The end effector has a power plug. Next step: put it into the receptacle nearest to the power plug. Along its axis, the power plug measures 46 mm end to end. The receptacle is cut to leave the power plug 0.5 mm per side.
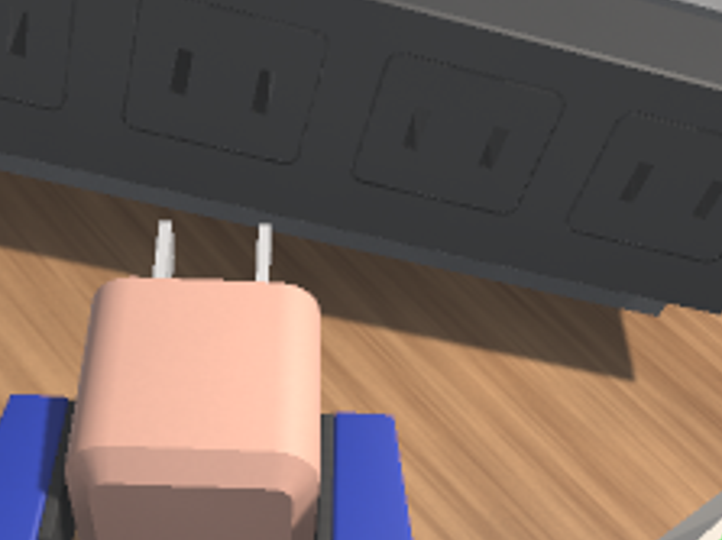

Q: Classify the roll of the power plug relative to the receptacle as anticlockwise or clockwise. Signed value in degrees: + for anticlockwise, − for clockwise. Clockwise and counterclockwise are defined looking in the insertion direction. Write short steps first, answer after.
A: Across its tip, its midline runs from (161, 237) to (270, 241)
Matched to the receptacle, that would run from (162, 229) to (268, 249)
So it's rolled about 11° anticlockwise
=> 11
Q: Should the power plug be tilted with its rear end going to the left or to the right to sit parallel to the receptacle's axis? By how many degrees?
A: 2° left
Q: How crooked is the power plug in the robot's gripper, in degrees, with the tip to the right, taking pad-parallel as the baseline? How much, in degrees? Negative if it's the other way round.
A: -2
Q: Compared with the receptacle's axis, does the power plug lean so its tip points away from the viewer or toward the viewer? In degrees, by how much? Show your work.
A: If it were straight, the power plug would be seen about 38° from end-on
It's seen about 42° from end-on
Its rear end leans 42 - 38 = 4° away from the viewer, so its tip points toward the viewer
=> 4° toward
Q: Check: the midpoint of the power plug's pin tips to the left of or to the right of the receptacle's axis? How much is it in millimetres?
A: 2.1 mm right
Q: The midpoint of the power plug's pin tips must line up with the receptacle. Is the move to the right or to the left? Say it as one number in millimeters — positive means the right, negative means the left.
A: -2.1
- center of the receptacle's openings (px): (222, 82)
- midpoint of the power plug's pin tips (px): (215, 239)
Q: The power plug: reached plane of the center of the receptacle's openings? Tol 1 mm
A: no
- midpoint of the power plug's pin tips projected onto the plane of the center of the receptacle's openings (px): (235, 88)
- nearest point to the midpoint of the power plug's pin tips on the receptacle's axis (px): (200, 233)
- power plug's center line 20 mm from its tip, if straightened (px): (202, 343)
